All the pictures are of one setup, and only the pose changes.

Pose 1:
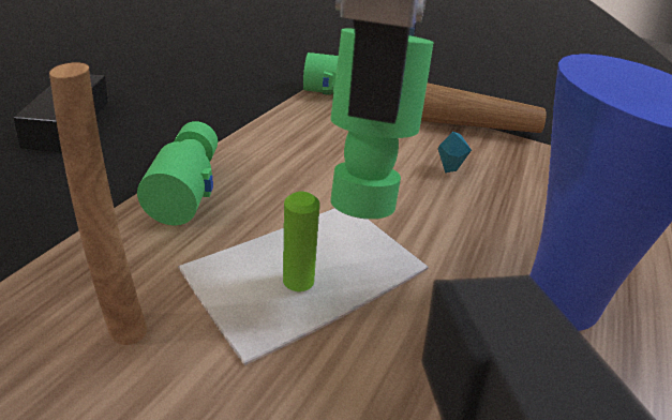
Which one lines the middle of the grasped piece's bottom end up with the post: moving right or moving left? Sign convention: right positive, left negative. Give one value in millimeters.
-22.6
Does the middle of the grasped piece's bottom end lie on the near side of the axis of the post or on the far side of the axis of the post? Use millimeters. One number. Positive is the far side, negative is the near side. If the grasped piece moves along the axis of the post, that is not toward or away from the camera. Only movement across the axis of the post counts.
-3.7

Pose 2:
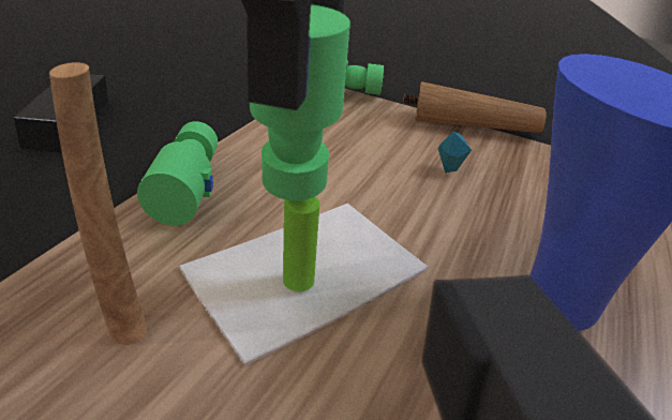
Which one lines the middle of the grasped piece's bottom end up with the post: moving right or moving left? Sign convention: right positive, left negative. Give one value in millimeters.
3.2
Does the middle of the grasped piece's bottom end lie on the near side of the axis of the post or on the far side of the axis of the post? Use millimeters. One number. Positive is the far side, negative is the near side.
0.8

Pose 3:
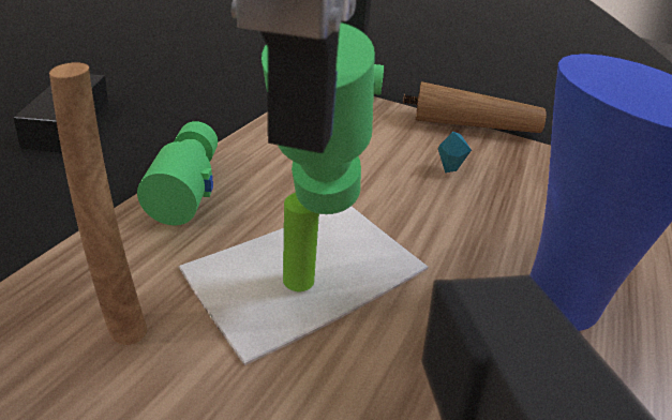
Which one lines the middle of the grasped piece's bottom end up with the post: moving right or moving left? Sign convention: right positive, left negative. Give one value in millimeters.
-9.2
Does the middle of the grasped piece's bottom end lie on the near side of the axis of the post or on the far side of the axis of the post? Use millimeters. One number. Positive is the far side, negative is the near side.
-1.6

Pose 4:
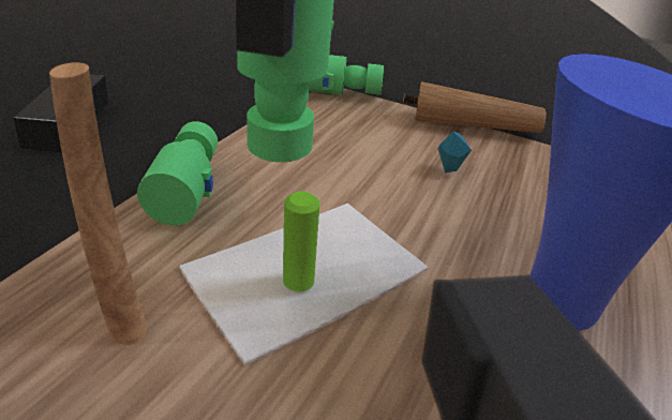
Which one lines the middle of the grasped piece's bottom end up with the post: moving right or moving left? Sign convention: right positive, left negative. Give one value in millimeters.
9.2
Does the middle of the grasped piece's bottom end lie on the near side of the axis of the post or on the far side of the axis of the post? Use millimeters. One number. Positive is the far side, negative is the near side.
6.6

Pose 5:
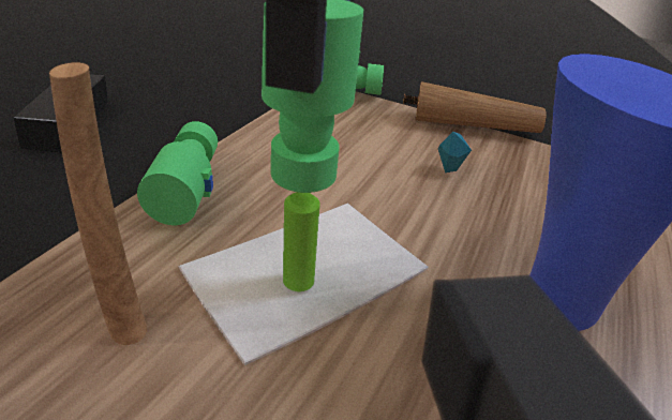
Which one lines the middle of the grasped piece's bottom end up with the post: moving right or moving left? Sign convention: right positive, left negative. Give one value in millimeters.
0.0
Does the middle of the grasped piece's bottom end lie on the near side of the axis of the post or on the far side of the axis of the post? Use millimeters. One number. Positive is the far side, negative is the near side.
0.0

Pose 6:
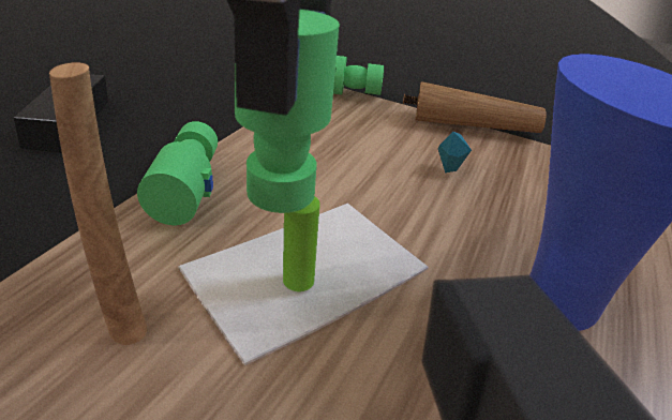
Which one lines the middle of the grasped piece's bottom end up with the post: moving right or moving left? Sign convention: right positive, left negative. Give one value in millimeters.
7.9
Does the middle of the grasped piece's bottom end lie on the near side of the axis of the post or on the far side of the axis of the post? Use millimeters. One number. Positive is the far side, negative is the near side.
-8.0

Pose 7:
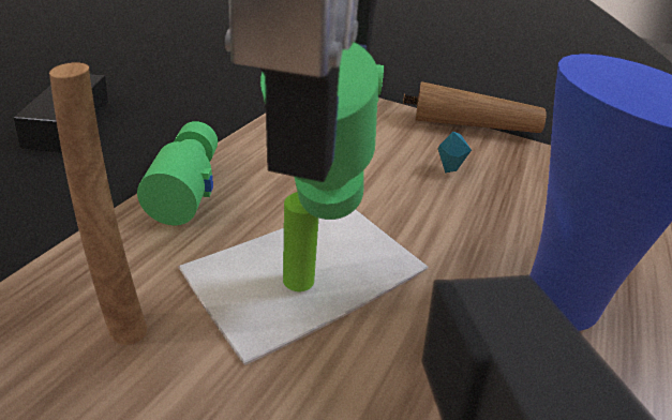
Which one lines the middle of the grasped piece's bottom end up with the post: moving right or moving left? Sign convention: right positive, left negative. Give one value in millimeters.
-10.3
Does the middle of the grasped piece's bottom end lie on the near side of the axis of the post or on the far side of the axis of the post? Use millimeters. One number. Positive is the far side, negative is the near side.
-2.2

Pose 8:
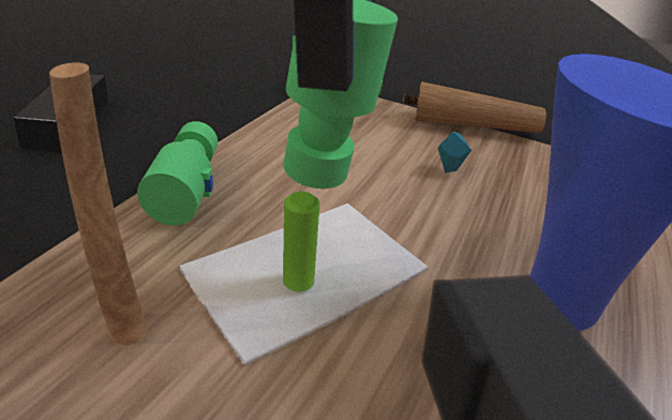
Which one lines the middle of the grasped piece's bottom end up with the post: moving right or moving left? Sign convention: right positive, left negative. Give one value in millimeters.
-4.2
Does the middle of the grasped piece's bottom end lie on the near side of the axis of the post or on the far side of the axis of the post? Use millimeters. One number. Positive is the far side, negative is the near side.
2.9
